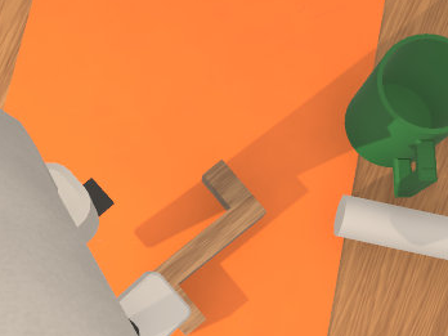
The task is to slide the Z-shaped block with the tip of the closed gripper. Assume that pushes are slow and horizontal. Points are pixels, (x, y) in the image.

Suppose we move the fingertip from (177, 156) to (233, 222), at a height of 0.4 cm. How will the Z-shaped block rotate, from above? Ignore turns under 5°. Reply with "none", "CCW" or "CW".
CW
